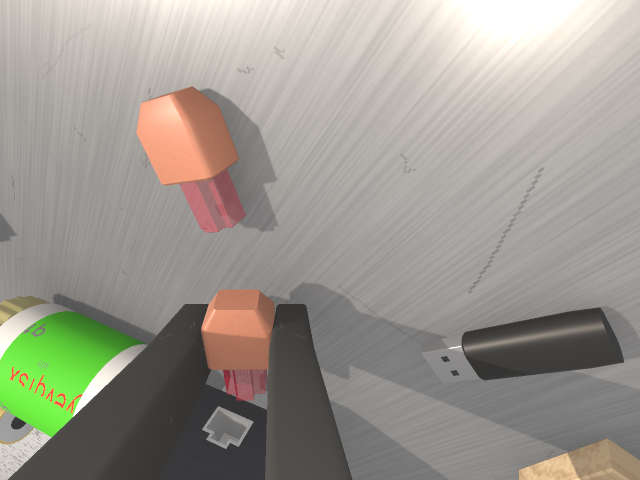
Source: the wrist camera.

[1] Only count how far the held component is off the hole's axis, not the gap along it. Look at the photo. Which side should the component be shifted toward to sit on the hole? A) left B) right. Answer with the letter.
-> A
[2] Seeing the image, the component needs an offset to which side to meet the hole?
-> The left
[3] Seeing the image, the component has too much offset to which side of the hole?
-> The right
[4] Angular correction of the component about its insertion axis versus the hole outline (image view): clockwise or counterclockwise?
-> clockwise
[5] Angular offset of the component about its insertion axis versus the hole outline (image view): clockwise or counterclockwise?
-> counterclockwise
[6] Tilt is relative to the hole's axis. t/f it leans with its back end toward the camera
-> false
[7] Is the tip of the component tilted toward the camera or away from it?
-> toward
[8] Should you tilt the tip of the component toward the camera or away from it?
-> away
